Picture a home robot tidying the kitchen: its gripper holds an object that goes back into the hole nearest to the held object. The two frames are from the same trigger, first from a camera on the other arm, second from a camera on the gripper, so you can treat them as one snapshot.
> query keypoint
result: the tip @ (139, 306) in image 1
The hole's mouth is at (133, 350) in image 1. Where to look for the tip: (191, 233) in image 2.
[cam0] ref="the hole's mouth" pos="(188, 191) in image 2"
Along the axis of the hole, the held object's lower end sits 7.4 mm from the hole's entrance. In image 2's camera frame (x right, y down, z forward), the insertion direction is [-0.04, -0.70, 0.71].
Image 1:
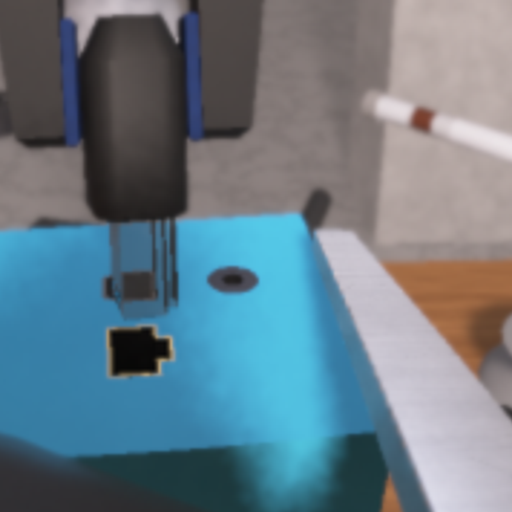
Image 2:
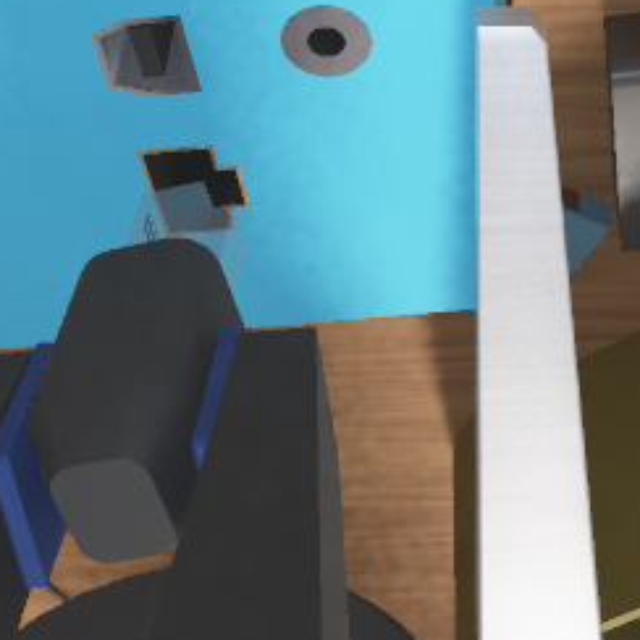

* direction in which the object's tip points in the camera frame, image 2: [-0.03, -0.51, 0.86]
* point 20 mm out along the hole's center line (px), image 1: (126, 236)

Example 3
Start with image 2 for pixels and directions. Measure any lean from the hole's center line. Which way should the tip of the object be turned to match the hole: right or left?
Left

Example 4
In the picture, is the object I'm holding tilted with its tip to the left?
No
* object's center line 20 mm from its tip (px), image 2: (160, 345)

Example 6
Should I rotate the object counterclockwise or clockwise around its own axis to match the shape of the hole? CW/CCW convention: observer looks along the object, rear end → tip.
clockwise

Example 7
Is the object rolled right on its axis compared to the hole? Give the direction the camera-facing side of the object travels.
no

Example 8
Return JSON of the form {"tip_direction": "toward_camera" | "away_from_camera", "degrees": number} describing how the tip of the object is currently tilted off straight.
{"tip_direction": "away_from_camera", "degrees": 14}

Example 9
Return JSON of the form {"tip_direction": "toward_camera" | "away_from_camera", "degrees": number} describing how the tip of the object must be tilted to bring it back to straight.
{"tip_direction": "toward_camera", "degrees": 14}
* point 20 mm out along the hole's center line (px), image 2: (166, 332)

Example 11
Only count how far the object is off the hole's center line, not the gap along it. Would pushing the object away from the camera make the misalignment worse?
No

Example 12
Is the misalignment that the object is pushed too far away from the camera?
No
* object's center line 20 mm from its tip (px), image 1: (134, 174)
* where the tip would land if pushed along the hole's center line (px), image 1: (141, 346)
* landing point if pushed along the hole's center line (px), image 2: (198, 183)
